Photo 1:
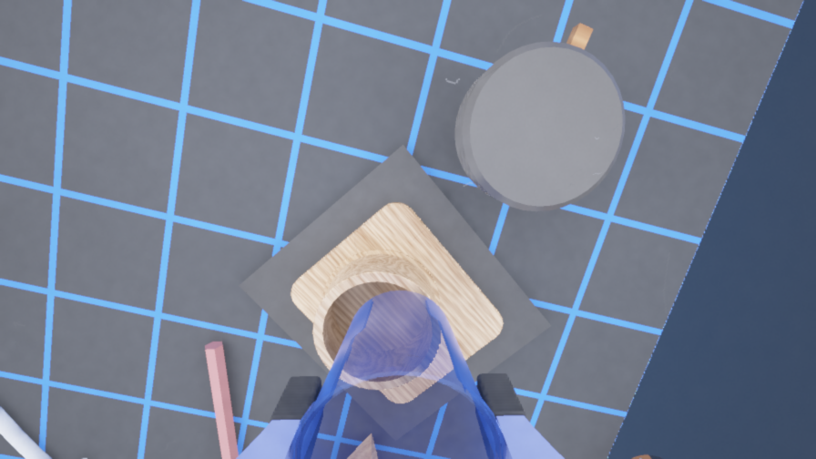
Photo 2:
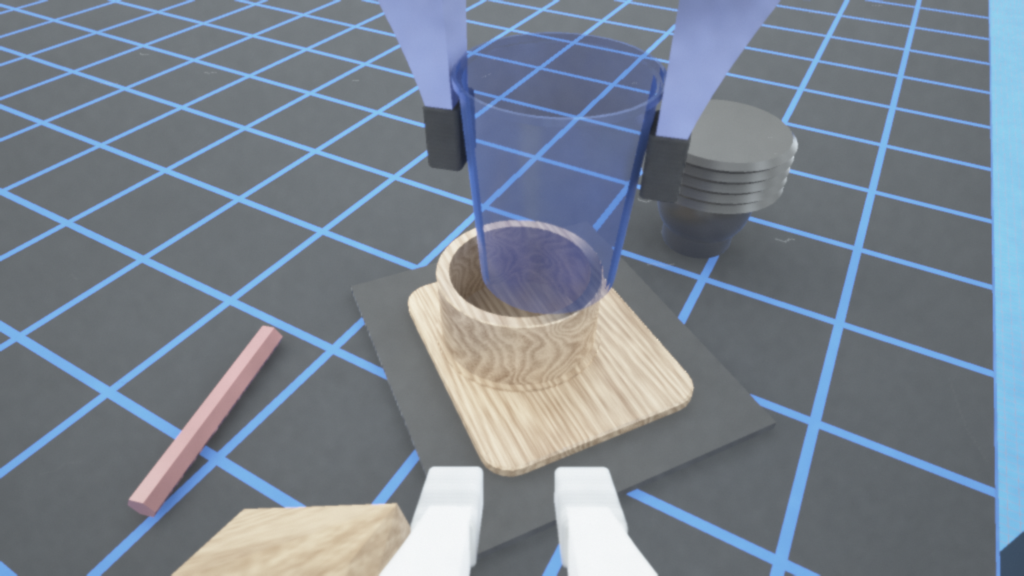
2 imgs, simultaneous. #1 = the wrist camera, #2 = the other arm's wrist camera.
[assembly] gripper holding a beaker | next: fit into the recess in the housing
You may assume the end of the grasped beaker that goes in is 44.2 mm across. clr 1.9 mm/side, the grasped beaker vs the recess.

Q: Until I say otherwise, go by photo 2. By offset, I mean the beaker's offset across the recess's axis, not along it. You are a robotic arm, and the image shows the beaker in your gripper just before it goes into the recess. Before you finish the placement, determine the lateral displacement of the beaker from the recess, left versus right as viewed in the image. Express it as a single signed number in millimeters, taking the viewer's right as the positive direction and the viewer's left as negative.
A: +9 mm
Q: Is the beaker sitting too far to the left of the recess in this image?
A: No
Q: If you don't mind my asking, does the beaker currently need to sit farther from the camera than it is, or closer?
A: farther
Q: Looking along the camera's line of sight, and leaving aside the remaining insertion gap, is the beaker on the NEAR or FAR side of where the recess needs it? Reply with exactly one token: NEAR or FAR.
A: NEAR
